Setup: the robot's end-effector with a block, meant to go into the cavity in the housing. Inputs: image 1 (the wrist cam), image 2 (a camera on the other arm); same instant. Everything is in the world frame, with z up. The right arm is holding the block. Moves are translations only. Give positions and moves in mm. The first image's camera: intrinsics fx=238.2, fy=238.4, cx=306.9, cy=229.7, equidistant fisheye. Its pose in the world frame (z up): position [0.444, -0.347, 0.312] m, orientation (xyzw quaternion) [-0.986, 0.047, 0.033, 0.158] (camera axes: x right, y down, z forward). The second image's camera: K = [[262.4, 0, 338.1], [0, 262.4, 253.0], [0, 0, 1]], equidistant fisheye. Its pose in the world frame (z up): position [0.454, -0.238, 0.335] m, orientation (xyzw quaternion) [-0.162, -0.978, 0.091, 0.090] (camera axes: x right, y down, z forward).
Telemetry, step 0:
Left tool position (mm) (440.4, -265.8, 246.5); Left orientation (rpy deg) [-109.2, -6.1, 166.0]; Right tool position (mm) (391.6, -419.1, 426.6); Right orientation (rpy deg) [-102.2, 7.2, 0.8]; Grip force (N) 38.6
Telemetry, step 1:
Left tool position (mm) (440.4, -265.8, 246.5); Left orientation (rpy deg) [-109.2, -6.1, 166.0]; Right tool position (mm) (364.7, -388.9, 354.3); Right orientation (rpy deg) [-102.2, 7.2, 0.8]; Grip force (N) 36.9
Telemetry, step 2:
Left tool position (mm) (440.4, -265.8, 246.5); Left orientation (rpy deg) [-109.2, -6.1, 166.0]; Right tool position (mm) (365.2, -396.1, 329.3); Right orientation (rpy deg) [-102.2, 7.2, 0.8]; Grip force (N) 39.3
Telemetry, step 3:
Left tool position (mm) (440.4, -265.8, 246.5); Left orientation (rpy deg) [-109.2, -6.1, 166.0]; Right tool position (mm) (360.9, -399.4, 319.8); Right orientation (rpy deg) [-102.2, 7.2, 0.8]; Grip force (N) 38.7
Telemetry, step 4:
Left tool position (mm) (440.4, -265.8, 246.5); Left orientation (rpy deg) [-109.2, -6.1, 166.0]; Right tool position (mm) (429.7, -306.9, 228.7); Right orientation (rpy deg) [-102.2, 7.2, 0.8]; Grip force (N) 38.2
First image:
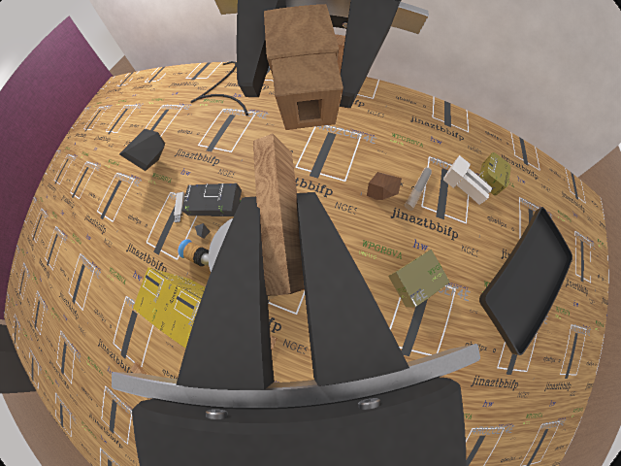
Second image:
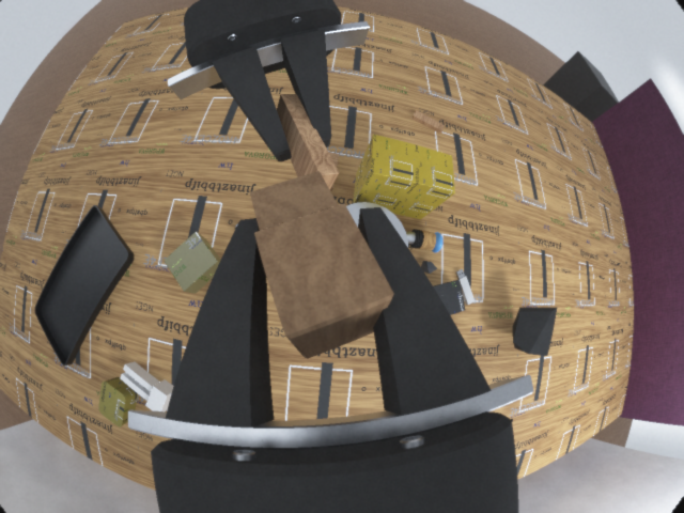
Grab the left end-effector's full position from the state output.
(440.4, -265.8, 246.5)

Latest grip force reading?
38.2 N

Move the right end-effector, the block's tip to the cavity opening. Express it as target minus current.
(16.8, 9.6, 7.7)

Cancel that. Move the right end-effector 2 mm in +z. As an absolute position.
(429.7, -306.9, 230.7)

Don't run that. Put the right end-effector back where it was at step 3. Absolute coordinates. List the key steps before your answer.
Now at (429.7, -306.9, 228.7)
Move by (-68.8, -92.5, 91.1)
x: 429.7 - 68.8 = 360.9
y: -306.9 - 92.5 = -399.4
z: 228.7 + 91.1 = 319.8
So: (360.9, -399.4, 319.8)
